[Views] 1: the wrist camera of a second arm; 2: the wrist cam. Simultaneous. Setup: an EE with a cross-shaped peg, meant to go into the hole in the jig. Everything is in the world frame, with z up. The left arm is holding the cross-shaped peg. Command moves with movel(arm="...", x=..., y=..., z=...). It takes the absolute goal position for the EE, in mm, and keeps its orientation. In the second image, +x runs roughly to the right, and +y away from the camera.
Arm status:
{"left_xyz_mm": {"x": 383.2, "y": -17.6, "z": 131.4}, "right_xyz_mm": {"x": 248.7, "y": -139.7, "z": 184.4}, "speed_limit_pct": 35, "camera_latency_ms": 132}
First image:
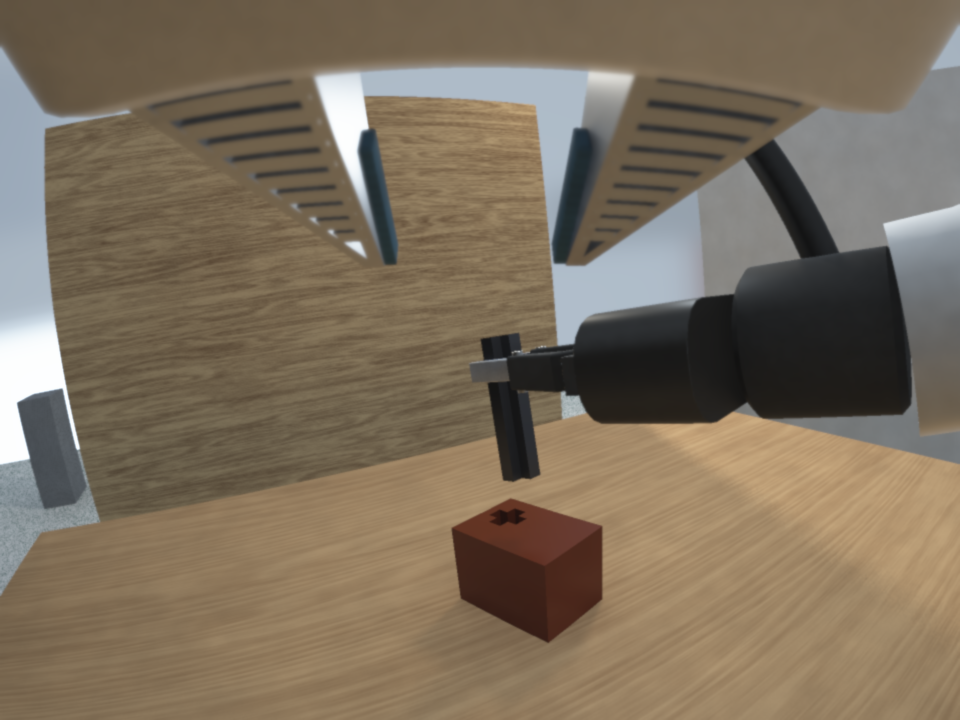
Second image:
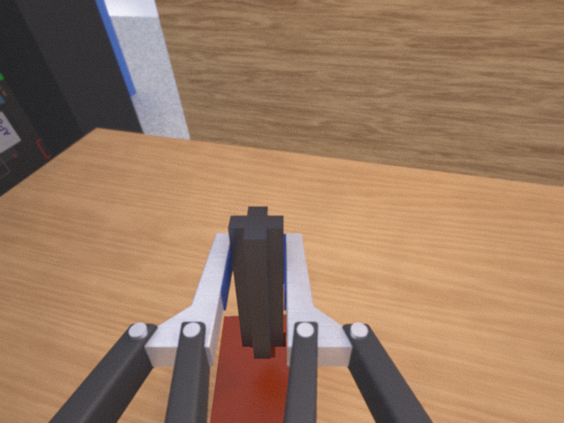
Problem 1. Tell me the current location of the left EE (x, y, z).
{"x": 383.2, "y": -17.6, "z": 131.4}
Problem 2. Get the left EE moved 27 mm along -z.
movel(arm="left", x=383.2, y=-17.6, z=104.4)
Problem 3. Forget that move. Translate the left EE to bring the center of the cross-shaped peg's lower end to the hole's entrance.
movel(arm="left", x=384.1, y=-4.4, z=103.3)
